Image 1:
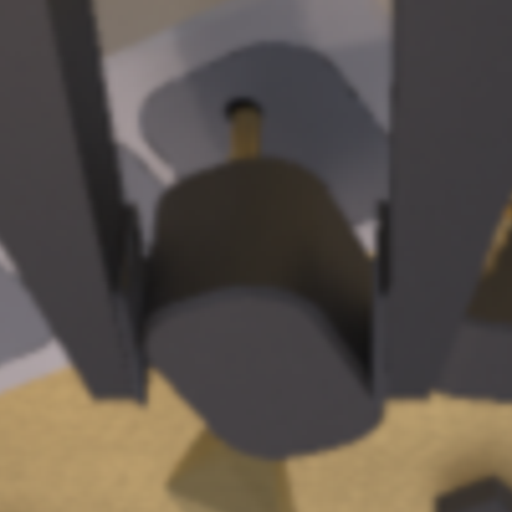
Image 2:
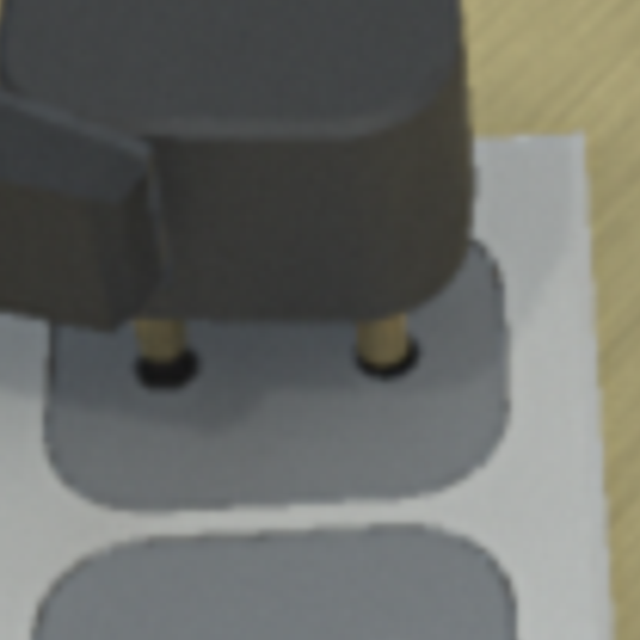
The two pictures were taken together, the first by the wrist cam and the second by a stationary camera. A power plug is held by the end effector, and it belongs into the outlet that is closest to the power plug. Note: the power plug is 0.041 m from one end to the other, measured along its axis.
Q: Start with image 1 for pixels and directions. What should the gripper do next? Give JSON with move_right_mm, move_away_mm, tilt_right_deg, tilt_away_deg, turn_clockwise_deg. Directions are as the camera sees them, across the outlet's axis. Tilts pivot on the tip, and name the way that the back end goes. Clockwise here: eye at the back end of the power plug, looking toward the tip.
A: {"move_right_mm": 0.1, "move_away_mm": 0.1, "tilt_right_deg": 0, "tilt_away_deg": 0, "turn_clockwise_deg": -5}
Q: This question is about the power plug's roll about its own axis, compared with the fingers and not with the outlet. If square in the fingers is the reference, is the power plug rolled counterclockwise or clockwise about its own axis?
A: counterclockwise
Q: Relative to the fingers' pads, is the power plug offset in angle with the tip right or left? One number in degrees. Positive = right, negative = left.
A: 0
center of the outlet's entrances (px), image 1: (278, 152)
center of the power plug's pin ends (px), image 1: (277, 160)
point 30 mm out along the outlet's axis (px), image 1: (269, 309)
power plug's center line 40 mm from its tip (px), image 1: (265, 379)
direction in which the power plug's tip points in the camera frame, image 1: [0.00, -0.82, 0.57]
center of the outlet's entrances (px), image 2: (277, 360)
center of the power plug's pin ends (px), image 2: (273, 346)
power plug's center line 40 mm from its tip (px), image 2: (227, 21)
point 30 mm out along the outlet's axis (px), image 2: (243, 123)
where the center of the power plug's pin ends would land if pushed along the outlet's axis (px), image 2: (275, 360)
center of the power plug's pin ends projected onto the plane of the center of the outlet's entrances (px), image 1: (277, 152)
